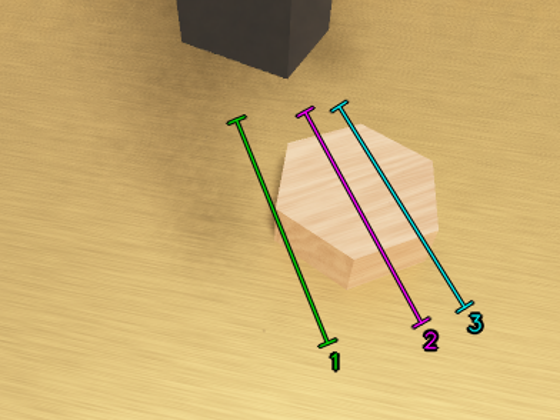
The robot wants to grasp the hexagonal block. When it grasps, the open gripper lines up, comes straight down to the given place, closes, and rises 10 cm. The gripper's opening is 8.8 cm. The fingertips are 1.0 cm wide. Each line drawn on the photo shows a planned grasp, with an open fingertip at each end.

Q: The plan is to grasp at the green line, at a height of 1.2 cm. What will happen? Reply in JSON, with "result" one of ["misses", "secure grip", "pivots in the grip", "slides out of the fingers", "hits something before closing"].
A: {"result": "slides out of the fingers"}
